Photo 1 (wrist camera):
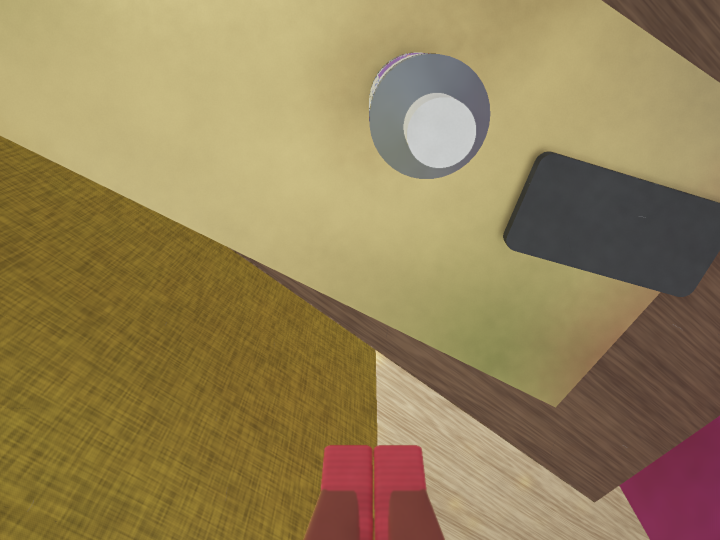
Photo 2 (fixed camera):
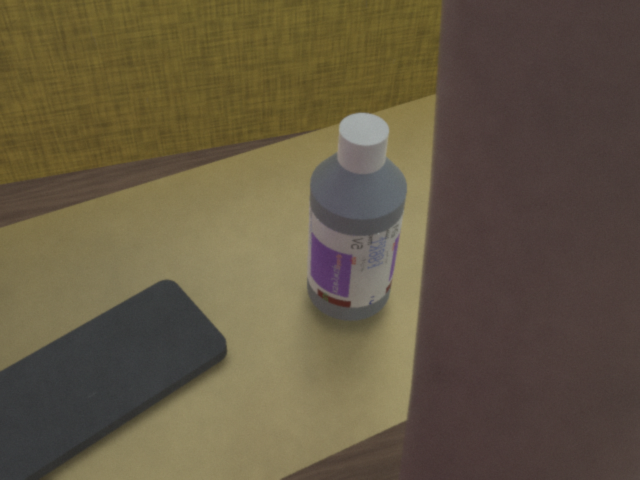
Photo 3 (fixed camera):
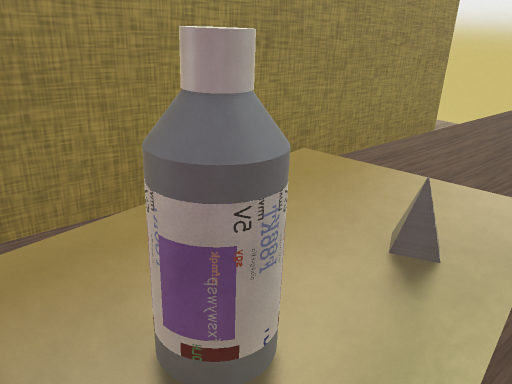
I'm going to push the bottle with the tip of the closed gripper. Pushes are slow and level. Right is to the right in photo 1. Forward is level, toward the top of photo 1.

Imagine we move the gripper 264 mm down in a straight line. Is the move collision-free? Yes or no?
No
